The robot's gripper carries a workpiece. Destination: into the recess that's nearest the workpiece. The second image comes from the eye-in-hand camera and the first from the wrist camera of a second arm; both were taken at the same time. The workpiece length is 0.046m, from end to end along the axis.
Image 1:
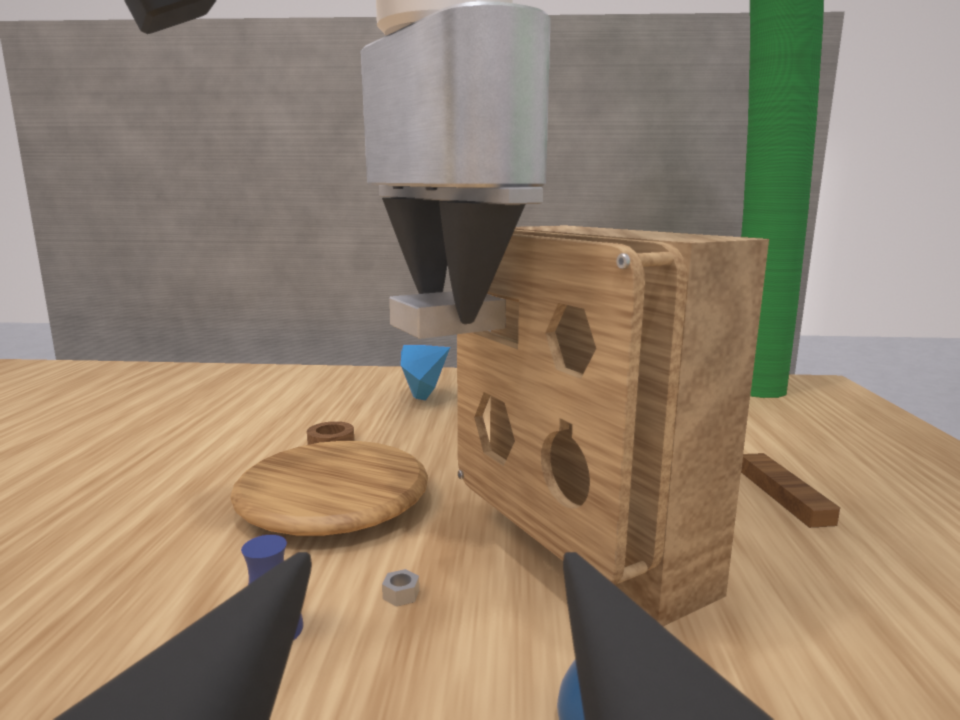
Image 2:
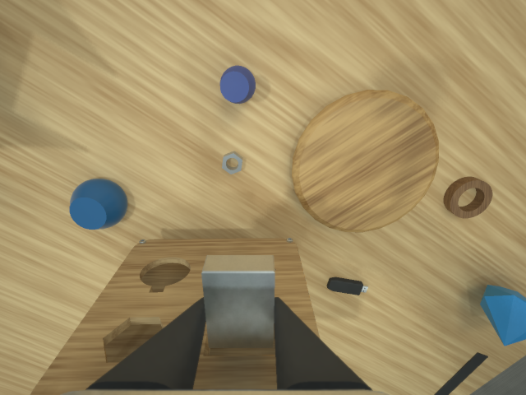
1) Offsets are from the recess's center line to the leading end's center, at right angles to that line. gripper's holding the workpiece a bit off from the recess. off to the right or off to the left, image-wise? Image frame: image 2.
to the left
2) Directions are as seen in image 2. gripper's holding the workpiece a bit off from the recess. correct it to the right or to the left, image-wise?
to the right
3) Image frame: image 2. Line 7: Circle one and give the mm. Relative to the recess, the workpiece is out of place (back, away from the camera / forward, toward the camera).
Forward, toward the camera, 5.2 mm
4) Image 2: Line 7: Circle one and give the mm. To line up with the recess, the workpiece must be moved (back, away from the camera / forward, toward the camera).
Back, away from the camera, 5.2 mm
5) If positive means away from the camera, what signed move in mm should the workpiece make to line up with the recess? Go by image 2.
+5.2 mm
